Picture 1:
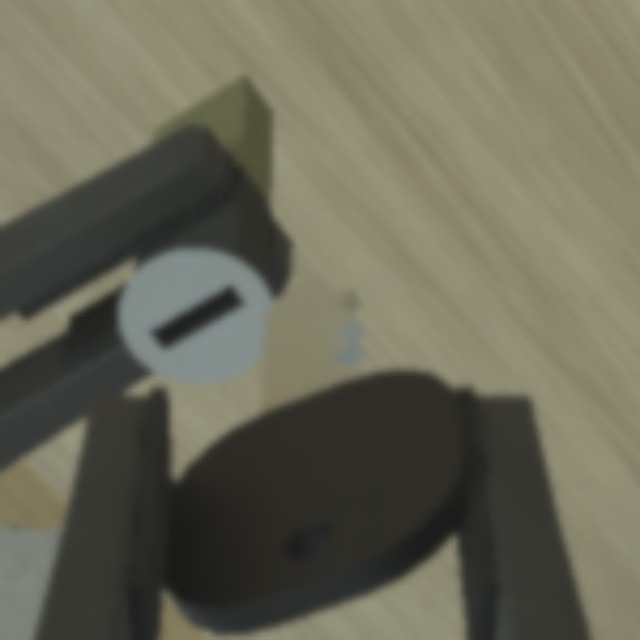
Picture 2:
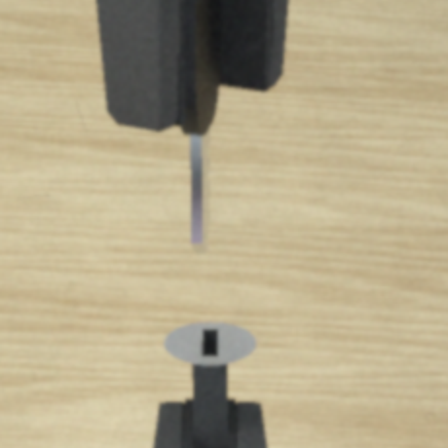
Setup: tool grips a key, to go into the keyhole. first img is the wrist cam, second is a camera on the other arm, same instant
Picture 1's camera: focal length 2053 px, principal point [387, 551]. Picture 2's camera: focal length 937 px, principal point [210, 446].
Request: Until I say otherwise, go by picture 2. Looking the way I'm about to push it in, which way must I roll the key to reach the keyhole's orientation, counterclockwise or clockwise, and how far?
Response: Counterclockwise, 9°.
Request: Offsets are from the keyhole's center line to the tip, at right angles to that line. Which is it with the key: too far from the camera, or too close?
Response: Too far from the camera, 14.2 mm.
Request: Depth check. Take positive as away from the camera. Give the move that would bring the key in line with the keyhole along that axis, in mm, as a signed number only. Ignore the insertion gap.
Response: -14.2
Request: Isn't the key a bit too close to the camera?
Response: No
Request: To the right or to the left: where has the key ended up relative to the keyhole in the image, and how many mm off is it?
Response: To the left, 1.4 mm
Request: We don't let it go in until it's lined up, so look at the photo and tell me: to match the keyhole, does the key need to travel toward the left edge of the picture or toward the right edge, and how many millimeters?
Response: Toward the right edge, 1.4 mm
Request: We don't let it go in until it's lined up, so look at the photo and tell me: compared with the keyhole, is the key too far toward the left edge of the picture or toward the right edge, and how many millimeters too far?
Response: Toward the left edge, 1.4 mm
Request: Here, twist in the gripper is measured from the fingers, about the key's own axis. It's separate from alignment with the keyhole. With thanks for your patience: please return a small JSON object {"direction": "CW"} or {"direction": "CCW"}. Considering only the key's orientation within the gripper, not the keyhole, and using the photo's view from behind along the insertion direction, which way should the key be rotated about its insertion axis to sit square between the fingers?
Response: {"direction": "CW"}
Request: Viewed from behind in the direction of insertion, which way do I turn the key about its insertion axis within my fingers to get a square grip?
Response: Clockwise
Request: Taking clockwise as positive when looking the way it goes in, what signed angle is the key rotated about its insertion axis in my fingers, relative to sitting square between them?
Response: -24°
